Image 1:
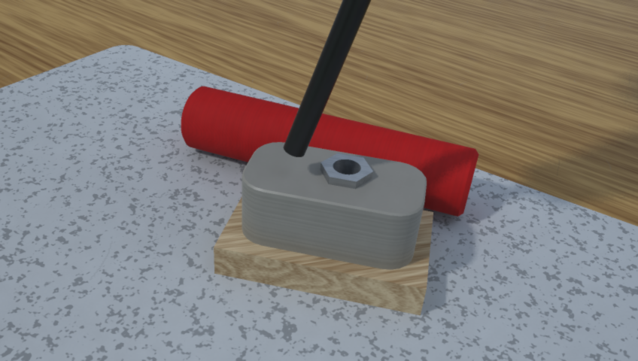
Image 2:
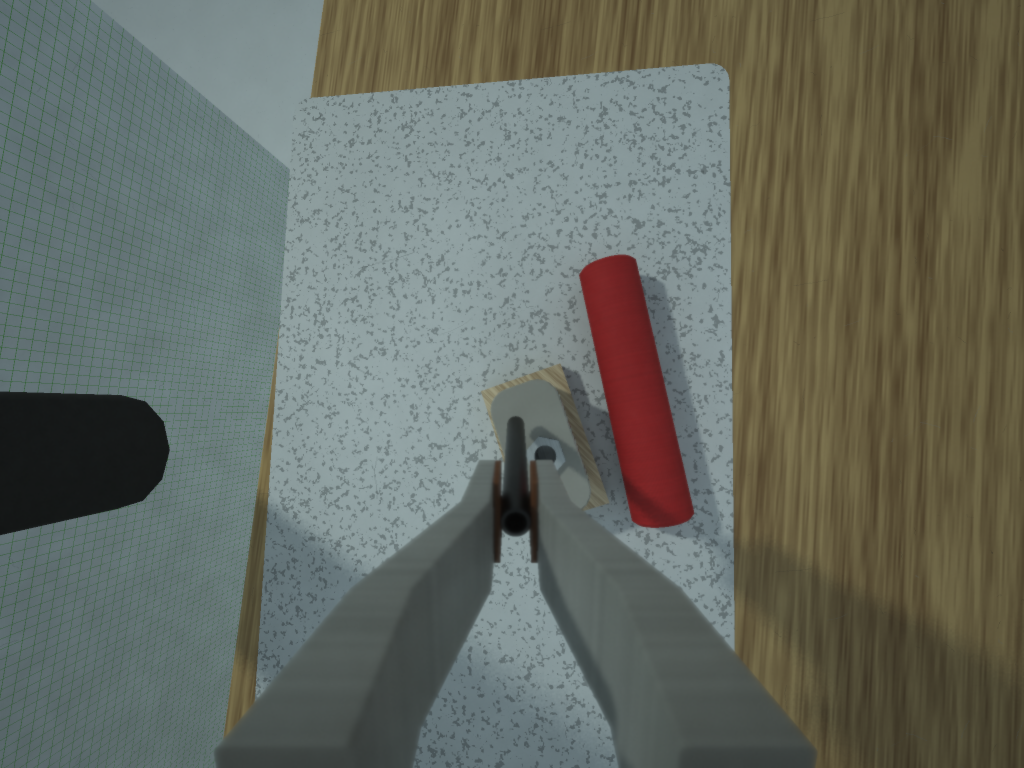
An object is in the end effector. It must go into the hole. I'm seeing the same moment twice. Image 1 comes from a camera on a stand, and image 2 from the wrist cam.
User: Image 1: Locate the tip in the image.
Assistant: [294, 150]

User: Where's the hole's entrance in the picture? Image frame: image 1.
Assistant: [346, 166]

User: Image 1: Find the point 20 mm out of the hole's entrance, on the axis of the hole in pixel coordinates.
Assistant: [352, 118]

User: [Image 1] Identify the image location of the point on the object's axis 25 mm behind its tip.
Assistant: [319, 90]

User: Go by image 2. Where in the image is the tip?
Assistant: [515, 424]

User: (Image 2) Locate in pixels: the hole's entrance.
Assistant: [545, 456]

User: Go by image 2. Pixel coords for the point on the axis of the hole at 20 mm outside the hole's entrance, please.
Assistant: [542, 461]

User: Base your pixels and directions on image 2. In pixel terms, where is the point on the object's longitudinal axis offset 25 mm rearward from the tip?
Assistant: [515, 442]

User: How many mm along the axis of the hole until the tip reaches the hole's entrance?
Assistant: 7.8 mm

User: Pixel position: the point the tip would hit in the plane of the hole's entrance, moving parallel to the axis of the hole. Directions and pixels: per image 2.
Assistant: [517, 424]

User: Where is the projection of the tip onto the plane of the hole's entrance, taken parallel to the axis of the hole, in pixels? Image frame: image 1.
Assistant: [293, 168]

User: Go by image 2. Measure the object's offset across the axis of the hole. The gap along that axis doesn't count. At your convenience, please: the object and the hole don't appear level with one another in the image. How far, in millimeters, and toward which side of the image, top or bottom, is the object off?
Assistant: Toward the top, 15.1 mm

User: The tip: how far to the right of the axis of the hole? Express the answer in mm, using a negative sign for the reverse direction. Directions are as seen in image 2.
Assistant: -12.9

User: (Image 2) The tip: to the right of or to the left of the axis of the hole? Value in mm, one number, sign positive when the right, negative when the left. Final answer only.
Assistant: -12.9

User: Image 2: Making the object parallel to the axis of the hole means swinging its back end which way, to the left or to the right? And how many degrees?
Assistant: 8° left

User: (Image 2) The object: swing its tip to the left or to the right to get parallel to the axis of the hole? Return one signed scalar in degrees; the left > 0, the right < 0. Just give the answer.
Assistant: -8

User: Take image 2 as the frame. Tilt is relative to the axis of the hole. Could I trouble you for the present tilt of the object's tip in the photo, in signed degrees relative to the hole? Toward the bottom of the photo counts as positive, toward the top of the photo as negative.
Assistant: -15°
